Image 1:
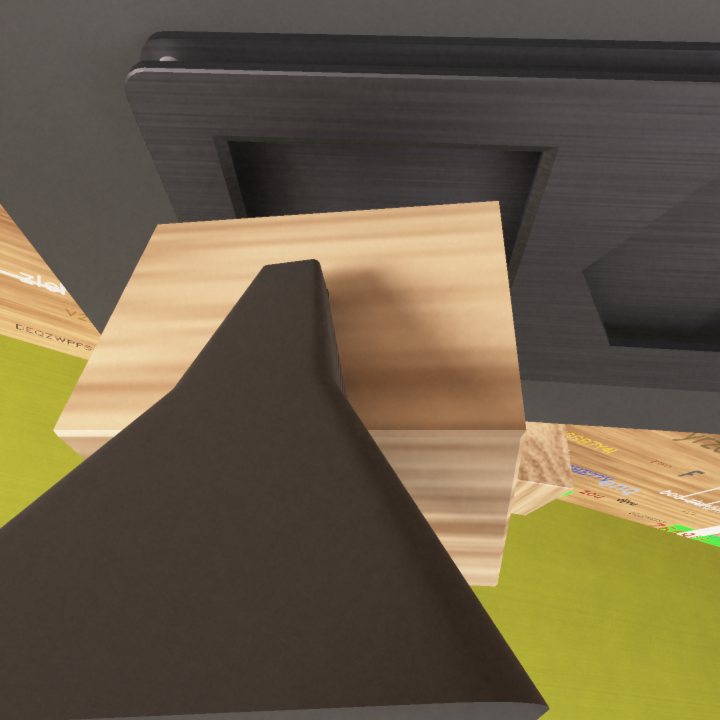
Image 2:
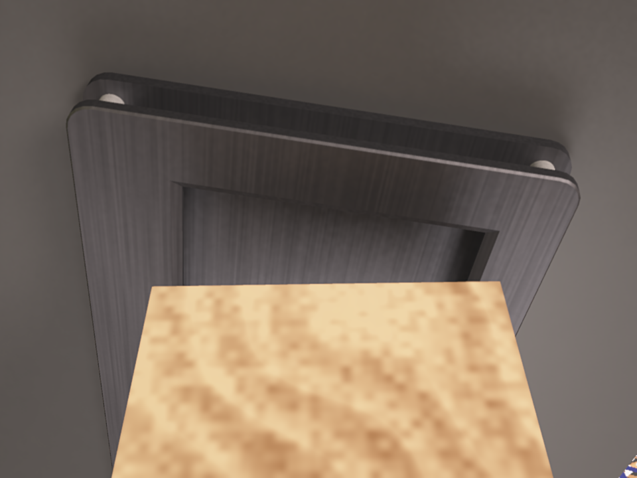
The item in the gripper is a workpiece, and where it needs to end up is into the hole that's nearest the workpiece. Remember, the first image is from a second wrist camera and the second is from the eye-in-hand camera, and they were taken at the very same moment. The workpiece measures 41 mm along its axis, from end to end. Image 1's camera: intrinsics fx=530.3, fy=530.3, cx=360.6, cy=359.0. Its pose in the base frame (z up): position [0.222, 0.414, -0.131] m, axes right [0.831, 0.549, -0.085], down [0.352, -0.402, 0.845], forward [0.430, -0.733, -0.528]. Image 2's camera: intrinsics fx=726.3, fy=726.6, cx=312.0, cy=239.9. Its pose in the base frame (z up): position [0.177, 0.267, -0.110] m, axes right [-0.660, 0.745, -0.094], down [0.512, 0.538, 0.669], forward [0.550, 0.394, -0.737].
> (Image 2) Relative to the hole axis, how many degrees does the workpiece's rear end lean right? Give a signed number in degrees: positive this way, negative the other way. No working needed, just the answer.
6
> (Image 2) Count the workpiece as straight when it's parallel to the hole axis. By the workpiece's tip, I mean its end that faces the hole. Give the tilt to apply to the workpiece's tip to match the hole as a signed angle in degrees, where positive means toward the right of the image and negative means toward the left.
+6°
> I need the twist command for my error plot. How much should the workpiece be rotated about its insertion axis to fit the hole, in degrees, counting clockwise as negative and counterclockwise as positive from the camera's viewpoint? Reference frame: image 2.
-8°
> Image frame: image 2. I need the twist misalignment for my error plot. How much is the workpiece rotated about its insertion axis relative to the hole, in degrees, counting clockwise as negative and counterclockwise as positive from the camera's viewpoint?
8°
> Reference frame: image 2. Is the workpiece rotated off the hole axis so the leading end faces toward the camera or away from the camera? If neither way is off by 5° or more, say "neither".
neither
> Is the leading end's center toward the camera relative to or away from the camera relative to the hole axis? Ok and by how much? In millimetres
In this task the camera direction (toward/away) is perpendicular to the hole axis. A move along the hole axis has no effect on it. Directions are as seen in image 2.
toward, 5 mm
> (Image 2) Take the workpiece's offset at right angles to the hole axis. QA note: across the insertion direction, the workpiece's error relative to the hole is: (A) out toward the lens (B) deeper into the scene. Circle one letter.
A
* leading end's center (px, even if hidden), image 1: (347, 326)
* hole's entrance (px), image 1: (380, 260)
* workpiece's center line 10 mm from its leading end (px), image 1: (342, 366)
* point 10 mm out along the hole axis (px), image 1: (377, 295)
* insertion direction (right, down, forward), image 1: [0.09, -0.85, 0.53]
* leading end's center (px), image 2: (326, 384)
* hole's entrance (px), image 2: (315, 315)
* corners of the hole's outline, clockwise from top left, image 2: (180, 190), (486, 237), (419, 412), (181, 376)
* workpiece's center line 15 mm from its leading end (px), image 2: (327, 457)
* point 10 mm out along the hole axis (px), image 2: (310, 352)
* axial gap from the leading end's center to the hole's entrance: 21 mm
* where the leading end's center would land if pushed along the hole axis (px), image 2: (334, 301)
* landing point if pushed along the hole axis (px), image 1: (357, 249)
